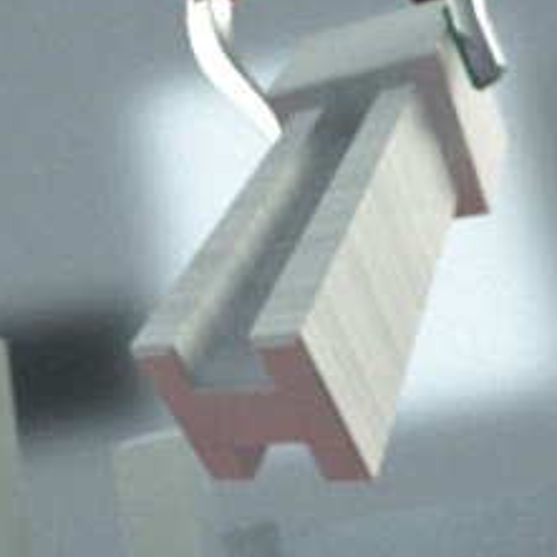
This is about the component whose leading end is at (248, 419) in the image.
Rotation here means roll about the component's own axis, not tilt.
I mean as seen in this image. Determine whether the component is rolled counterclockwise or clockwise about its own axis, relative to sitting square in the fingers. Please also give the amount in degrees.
Clockwise, 22°
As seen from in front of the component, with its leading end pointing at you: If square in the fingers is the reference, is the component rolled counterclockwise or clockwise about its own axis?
Clockwise
